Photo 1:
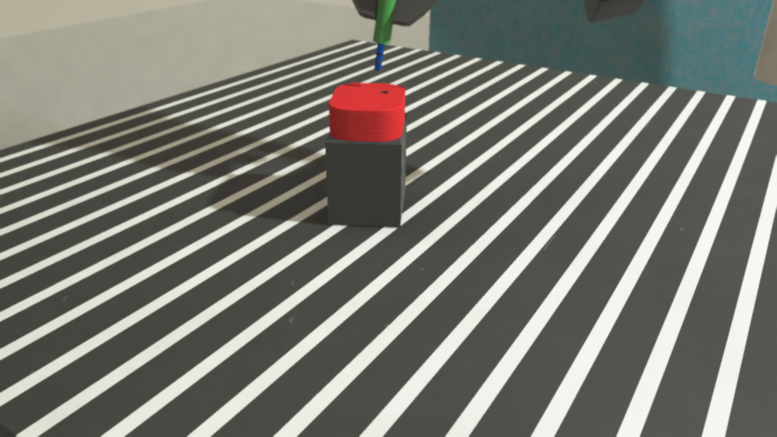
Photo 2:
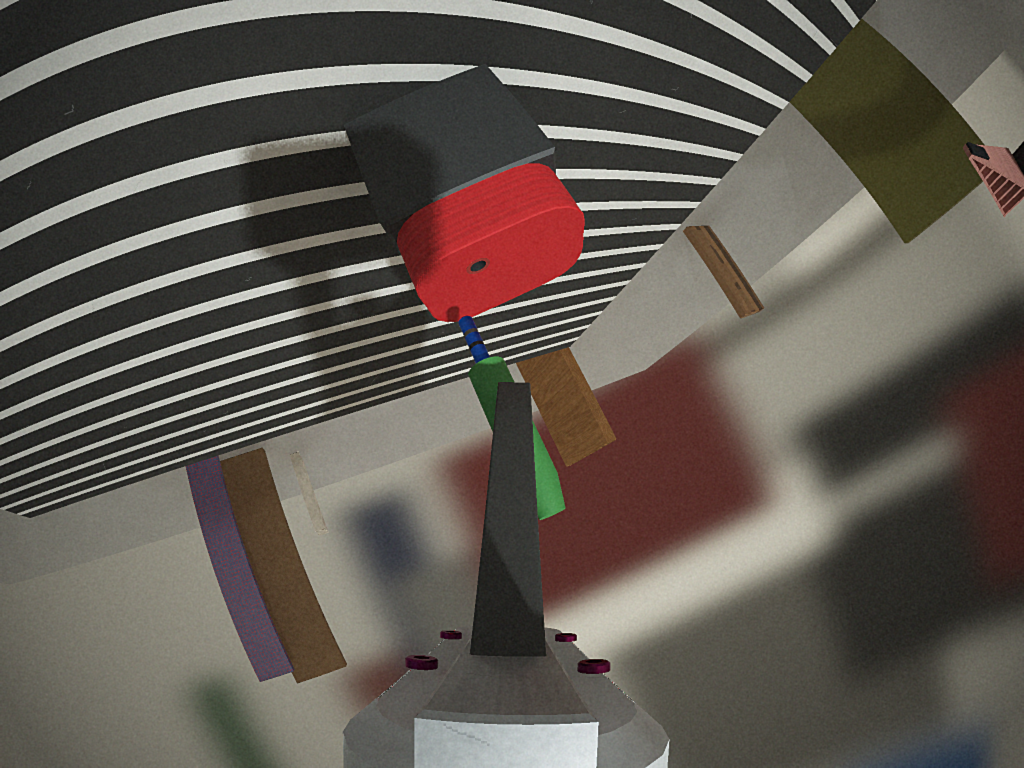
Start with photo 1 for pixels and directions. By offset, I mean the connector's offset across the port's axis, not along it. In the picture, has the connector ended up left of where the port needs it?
Yes
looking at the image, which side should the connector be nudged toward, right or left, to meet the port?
right
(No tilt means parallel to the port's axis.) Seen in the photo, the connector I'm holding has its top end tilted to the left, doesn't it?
No
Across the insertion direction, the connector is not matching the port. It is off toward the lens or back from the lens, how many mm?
Back from the lens, 9 mm.
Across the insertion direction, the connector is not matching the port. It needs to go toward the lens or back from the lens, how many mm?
Toward the lens, 9 mm.
